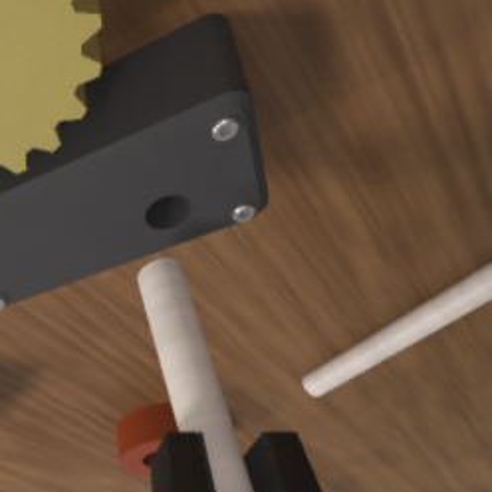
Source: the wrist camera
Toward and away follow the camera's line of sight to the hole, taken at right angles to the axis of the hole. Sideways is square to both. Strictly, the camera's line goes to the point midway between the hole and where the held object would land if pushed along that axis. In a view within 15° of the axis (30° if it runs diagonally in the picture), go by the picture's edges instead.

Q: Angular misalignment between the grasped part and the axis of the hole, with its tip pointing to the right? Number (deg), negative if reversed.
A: -5

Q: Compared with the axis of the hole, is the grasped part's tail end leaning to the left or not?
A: No

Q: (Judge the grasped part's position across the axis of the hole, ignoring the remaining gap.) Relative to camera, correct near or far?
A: Near

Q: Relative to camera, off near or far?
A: Far

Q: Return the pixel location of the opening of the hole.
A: (167, 212)

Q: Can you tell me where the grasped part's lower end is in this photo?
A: (159, 273)

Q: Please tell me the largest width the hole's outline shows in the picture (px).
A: 48 px

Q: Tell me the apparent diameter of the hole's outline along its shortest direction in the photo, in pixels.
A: 31 px

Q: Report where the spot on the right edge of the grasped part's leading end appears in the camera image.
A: (181, 266)

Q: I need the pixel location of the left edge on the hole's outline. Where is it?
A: (145, 219)

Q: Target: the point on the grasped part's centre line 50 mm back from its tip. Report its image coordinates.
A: (219, 475)

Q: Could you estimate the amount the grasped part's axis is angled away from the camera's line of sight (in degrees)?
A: 52°

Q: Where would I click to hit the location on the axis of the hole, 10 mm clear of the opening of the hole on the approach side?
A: (174, 247)

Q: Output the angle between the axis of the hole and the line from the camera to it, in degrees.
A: 47°

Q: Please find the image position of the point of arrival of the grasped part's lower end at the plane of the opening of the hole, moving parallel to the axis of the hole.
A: (153, 237)

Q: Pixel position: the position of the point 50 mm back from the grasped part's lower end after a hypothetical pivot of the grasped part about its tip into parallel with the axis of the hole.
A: (194, 478)
